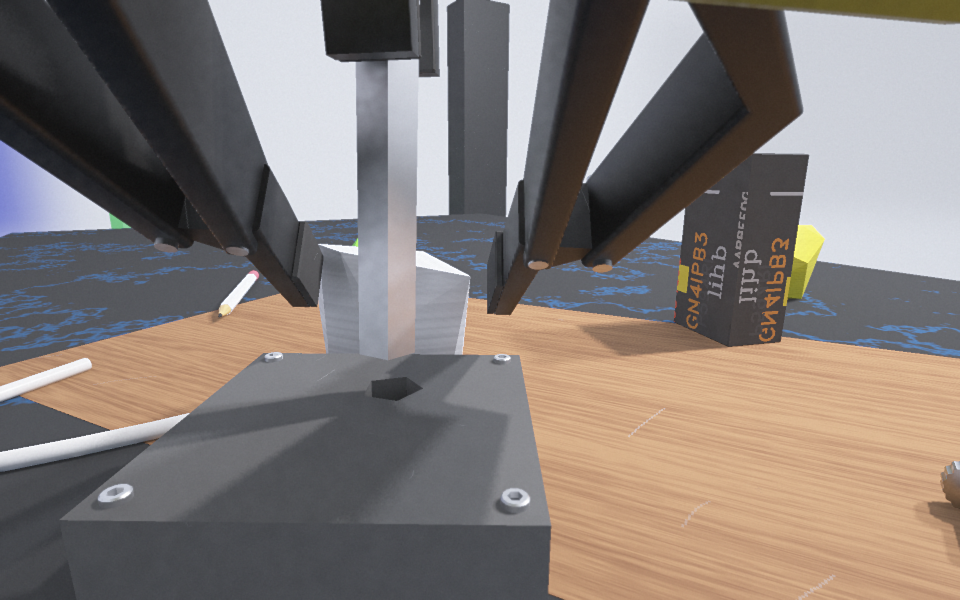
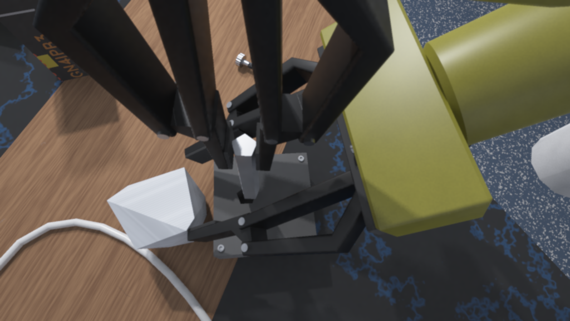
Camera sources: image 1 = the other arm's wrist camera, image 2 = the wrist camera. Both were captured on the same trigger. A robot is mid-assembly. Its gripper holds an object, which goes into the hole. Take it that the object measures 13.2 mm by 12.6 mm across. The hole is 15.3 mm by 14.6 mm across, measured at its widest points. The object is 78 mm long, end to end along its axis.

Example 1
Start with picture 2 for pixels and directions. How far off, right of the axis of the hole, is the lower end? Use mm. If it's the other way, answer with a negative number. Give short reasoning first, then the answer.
Lower end at (250, 191), hole at (246, 195)
Gap along the axis ≈ 11.7 mm
Pushed straight in, it lands at (251, 195)
Its miss has a component of 4.8 px right
Scale that way ≈ 1.26 px/mm
Offset = 4.8 / 1.26 = 3.8 mm
So: 3.8
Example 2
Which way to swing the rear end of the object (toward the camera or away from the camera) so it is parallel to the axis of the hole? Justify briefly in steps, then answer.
If it were straight, the object would be seen about 16° from end-on
It's seen about 18° from end-on
Its rear end leans 18 - 16 = 2° away from the camera, so its lower end points toward the camera
So: Toward
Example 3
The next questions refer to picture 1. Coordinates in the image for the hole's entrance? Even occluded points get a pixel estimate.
(392, 388)
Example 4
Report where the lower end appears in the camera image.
(387, 350)
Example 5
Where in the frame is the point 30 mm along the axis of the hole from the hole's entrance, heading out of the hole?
(388, 274)
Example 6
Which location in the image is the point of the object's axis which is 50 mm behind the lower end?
(387, 139)
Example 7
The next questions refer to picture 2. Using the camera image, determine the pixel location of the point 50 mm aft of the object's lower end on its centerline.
(246, 166)
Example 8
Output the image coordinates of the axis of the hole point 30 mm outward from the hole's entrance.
(244, 184)
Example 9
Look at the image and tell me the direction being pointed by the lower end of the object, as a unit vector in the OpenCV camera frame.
[-0.07, 0.39, 0.92]
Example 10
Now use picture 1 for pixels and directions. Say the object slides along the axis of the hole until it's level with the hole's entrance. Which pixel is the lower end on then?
(388, 394)
